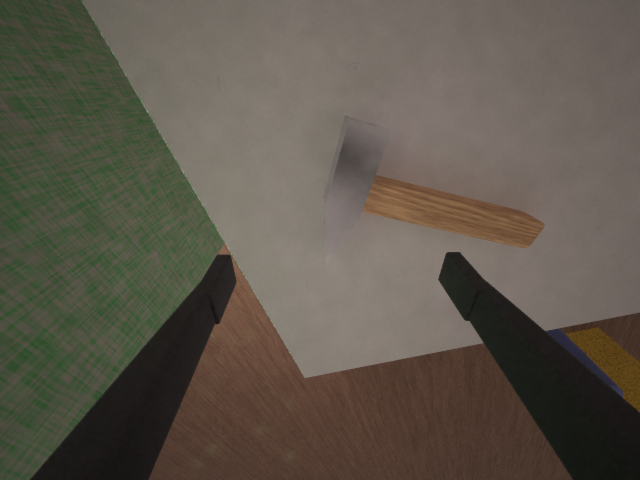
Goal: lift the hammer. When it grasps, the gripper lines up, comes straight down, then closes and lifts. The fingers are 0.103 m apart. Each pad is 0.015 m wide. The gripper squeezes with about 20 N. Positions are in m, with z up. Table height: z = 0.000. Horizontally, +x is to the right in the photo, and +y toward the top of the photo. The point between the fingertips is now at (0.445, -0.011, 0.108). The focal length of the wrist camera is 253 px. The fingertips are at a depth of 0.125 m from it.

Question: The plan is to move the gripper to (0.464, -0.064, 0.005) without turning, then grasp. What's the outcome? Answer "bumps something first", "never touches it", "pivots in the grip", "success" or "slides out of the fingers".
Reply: pivots in the grip
